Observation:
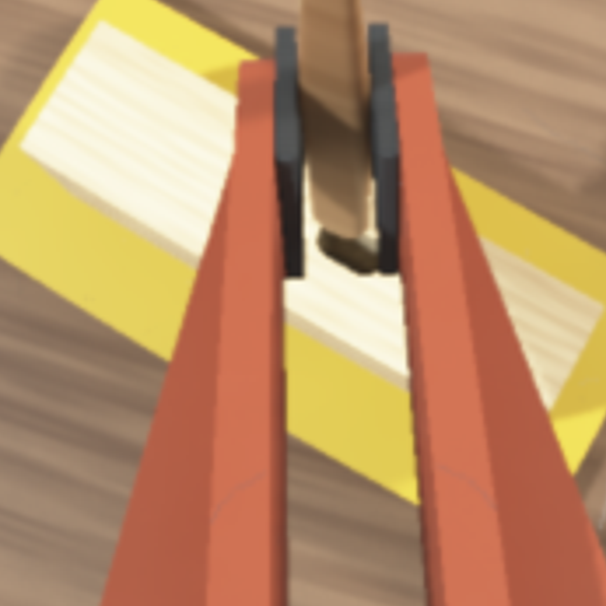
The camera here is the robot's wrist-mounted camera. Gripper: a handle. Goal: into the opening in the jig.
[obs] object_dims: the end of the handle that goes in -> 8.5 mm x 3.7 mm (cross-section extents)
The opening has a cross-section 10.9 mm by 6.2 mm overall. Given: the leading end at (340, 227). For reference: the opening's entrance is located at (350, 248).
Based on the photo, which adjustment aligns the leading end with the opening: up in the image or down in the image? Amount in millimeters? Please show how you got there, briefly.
Leading end at (340, 227), opening at (350, 248)
Gap along the axis ≈ 8.1 mm
Pushed straight in, it lands at (339, 236)
Its miss has a component of 12.4 px up in the image
Scale that way ≈ 6.71 px/mm
Offset = 12.4 / 6.71 = 1.8 mm
=> Down, 1.8 mm
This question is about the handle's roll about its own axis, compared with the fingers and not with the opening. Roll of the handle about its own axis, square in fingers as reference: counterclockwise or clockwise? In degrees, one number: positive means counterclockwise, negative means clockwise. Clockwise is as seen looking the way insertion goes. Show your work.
Across its leading end, its midline runs from (324, 220) to (357, 234)
Square in the fingers, that would run from (322, 228) to (358, 226)
So it's rolled about 26° clockwise
=> -26
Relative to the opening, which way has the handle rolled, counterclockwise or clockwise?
Counterclockwise
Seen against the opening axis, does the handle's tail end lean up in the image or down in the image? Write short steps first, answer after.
Leading end at (340, 227)
50 mm back along its center line: (333, 64)
If it were straight, that would be at (350, 148)
The difference has a component of 86.0 px up in the image
At about 9.72 px/mm, that's 86.0 / 9.72 = 8.8 mm
Its tail end leans asin(8.8 / 50) = 10° that way, so its leading end points down in the image
=> Up
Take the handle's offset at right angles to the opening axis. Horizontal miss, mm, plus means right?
-1.6 mm
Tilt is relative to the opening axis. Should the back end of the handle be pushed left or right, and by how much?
Right, 2°
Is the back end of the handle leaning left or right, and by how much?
Left, 2°
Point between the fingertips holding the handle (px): (334, 87)
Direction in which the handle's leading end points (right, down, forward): [0.00, 0.40, 0.91]
